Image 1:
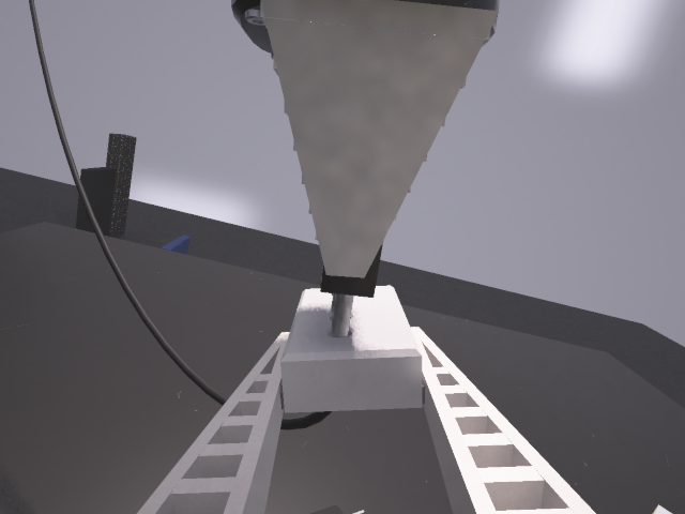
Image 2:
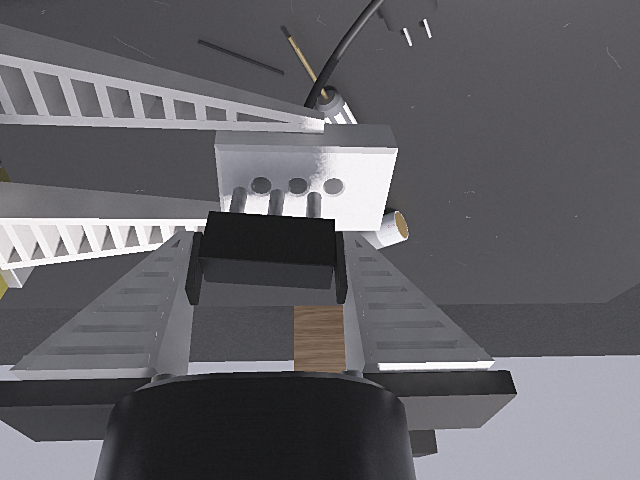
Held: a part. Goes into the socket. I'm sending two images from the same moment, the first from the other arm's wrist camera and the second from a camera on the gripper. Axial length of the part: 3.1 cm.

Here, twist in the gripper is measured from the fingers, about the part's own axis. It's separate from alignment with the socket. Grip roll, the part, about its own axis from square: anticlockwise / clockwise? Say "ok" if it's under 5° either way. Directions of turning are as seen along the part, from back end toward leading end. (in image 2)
ok
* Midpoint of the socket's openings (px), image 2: (297, 187)
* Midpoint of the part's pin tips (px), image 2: (277, 194)
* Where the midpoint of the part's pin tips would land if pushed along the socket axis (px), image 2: (277, 186)
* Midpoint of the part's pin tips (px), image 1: (338, 311)
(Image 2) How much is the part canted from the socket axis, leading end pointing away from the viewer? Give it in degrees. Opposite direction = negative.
-9.5
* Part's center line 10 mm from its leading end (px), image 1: (343, 280)
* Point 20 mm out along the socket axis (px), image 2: (300, 227)
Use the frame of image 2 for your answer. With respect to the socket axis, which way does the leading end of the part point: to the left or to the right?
Right
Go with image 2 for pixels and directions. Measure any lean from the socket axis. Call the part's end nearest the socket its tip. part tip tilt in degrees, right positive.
6.8
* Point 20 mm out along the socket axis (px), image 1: (337, 254)
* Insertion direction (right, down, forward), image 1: [0.04, 0.97, 0.22]
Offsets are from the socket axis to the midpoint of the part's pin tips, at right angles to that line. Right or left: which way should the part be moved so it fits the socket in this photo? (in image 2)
right
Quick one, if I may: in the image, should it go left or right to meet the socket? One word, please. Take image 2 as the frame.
right
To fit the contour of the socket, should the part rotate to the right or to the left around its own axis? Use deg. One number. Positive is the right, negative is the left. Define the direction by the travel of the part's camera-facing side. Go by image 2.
+1.5
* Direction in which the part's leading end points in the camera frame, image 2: [0.04, -0.80, 0.59]
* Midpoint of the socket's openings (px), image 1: (340, 316)
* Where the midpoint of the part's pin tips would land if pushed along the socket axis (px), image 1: (339, 324)
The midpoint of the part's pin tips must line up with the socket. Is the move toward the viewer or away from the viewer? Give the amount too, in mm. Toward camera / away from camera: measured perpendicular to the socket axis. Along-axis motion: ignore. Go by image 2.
1 mm away
